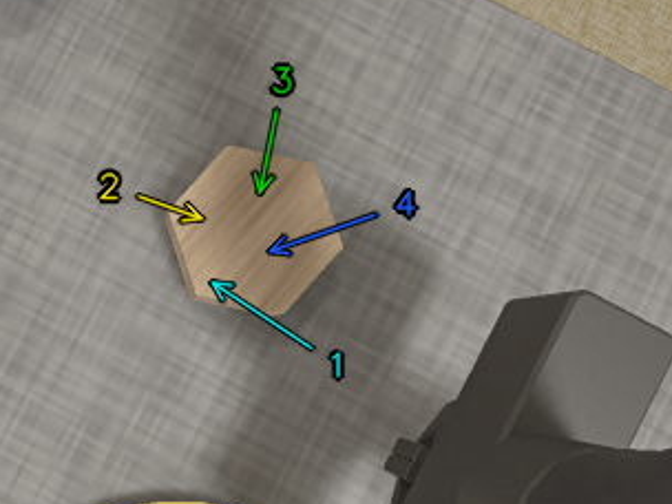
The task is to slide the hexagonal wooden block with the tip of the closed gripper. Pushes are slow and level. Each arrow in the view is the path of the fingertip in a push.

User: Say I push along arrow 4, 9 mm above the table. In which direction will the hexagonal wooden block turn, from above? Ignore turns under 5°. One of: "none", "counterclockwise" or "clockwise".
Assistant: clockwise
